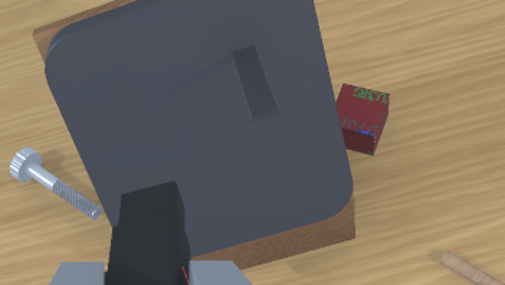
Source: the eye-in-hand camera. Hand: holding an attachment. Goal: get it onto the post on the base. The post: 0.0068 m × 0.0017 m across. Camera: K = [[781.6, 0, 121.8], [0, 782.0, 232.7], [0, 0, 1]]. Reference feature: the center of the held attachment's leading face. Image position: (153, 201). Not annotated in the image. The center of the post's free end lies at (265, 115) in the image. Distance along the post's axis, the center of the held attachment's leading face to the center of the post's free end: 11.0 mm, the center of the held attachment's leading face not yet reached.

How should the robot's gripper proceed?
Tilt the attachment's tail end 3° right and 3° away from the camera, pivoting on its leading end. Shift the attachment 29.2 mm right and 10.1 mm toward the camera. Then slide it straight on.
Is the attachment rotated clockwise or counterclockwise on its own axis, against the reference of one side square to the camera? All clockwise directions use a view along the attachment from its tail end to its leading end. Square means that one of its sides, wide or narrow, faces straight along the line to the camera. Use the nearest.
counterclockwise
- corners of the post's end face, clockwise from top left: (250, 117), (278, 108), (280, 114), (252, 123)
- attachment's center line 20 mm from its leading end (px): (150, 250)
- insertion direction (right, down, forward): [-0.01, -0.58, 0.81]
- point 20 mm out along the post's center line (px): (280, 159)
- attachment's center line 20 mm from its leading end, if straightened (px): (156, 253)
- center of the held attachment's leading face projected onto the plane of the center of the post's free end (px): (151, 176)
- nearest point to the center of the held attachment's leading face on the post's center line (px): (273, 138)
